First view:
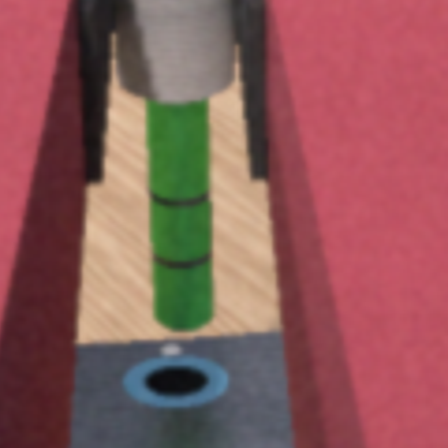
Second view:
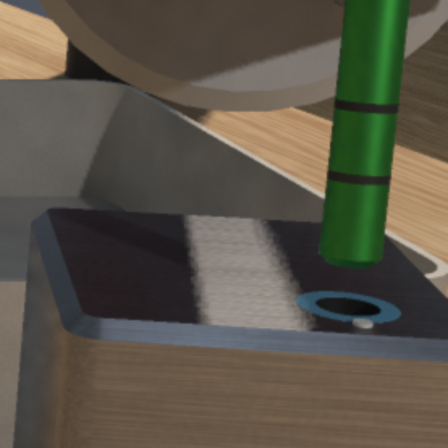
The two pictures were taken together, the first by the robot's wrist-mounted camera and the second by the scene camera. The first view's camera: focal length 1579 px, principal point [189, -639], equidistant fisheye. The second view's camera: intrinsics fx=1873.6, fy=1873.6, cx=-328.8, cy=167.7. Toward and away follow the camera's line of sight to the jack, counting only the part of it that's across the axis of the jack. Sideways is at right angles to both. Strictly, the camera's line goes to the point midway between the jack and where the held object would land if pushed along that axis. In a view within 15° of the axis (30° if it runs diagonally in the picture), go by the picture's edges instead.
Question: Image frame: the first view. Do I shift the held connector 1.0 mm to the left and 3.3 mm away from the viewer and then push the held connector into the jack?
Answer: Not yet. That move goes the wrong way. Tilt the held connector's upper end 5 degrees away from the viewer, pivoting on its tip. Shift the held connector 1.0 mm to the left and 3.3 mm toward the viewer. Then guide it straight in.
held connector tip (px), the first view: [184, 321]
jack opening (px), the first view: [176, 381]
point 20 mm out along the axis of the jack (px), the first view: [170, 218]
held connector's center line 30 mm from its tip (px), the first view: [176, 76]
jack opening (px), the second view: [348, 306]
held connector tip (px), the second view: [349, 264]
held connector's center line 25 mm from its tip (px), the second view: [374, 28]
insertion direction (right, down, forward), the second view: [-0.03, 0.97, 0.24]
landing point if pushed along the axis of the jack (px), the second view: [343, 315]
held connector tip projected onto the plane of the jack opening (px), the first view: [185, 365]
